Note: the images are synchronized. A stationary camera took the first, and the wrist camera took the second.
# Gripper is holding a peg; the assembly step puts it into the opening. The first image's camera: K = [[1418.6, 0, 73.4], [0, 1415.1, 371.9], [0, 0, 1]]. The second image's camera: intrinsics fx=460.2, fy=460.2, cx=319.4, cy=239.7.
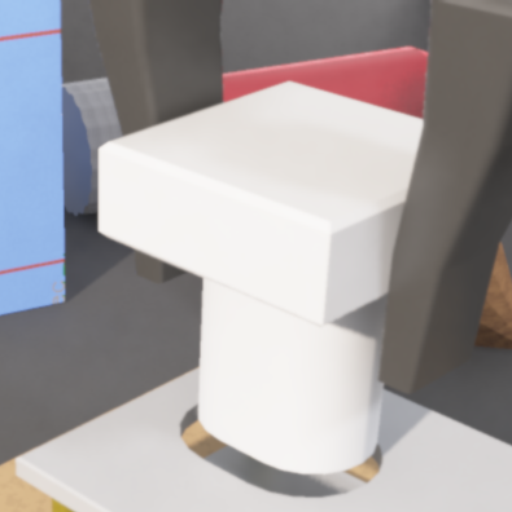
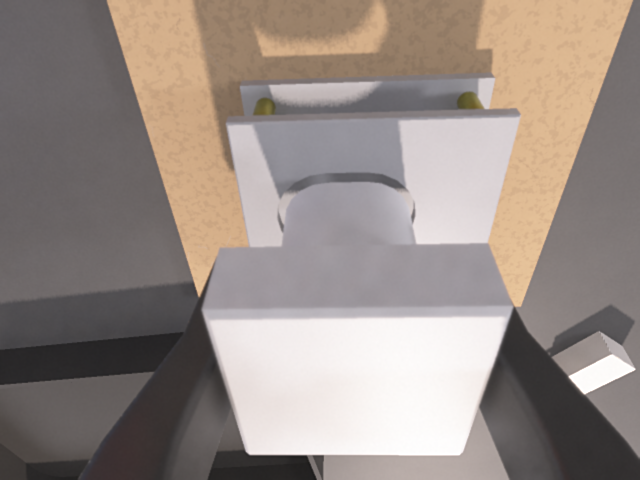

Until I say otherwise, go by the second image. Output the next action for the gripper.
It's lined up and straight, so slide it straight in.
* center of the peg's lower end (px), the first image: [285, 425]
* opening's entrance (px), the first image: [279, 441]
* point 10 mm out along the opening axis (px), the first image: [283, 384]
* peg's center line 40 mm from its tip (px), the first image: [304, 181]
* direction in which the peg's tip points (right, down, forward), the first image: [0.01, 0.87, 0.49]
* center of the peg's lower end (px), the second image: [347, 219]
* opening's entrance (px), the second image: [345, 216]
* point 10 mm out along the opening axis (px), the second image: [347, 244]
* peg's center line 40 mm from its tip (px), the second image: [353, 367]
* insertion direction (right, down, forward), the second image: [0.02, -0.65, 0.76]
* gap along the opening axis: 0.24 cm
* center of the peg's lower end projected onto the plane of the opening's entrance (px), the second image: [346, 213]
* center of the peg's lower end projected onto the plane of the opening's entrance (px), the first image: [284, 439]
